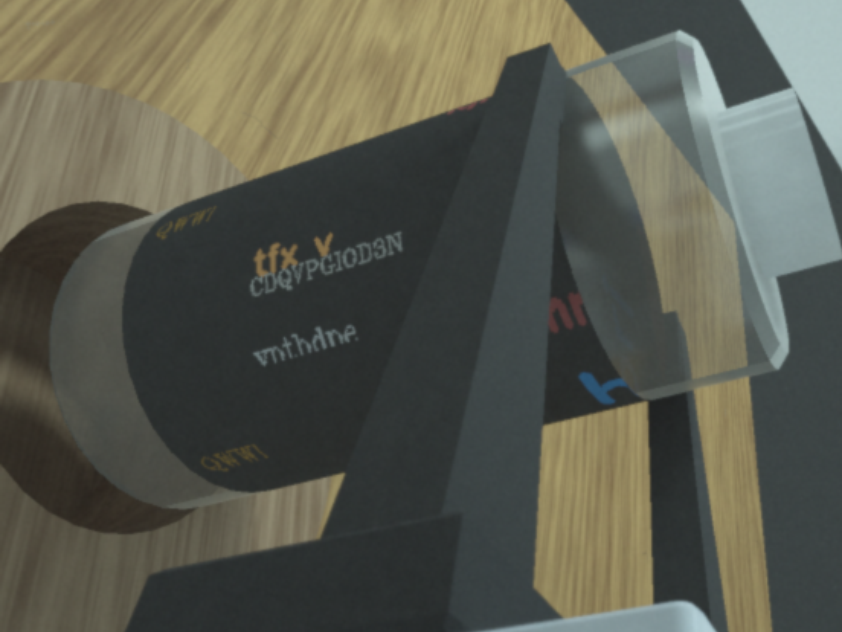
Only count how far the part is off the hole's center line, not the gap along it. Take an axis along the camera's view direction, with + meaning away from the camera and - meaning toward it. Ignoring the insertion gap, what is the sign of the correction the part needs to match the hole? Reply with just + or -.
-

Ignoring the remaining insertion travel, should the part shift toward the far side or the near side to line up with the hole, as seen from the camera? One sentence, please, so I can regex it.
It should shift toward the near side.

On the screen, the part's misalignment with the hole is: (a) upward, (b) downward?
(b) downward

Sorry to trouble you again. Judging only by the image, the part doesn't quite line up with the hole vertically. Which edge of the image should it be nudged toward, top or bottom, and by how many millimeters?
Top, 2 mm

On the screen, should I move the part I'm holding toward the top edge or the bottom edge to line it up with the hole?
top
